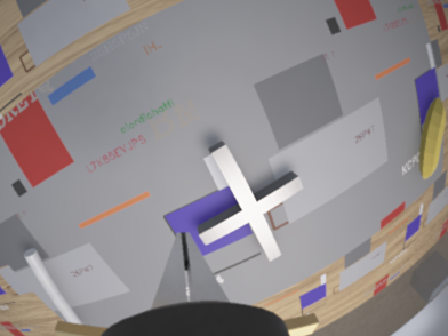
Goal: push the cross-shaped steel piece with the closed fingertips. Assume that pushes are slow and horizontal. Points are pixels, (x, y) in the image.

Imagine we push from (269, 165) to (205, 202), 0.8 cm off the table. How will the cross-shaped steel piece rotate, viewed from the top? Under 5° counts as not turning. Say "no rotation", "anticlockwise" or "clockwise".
anticlockwise
